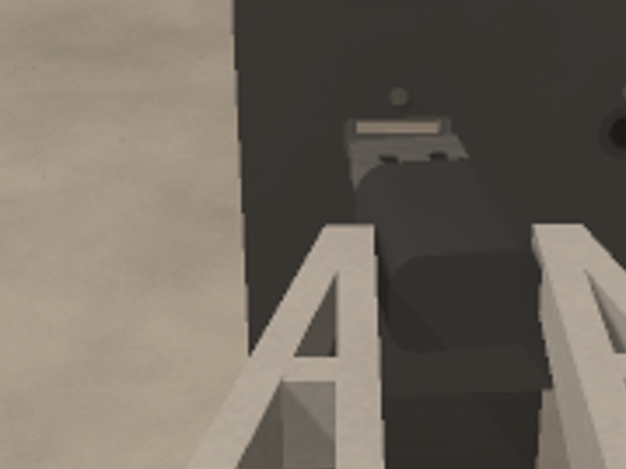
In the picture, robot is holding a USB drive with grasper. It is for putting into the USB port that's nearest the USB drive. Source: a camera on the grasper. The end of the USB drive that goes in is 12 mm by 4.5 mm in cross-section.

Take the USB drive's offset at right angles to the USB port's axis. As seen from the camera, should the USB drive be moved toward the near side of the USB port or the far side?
far
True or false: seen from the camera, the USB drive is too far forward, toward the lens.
True
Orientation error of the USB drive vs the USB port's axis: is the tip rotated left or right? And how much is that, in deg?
Left, 6°
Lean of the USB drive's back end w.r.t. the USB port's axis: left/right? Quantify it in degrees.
Right, 6°
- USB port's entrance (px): (398, 137)
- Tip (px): (403, 155)
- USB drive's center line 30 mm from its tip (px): (459, 288)
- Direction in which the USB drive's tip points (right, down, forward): [-0.16, -0.43, 0.89]
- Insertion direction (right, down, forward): [-0.07, -0.46, 0.88]
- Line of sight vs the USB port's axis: 25°
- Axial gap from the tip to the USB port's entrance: 8 mm
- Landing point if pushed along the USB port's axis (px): (398, 125)
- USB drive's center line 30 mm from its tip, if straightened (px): (428, 297)
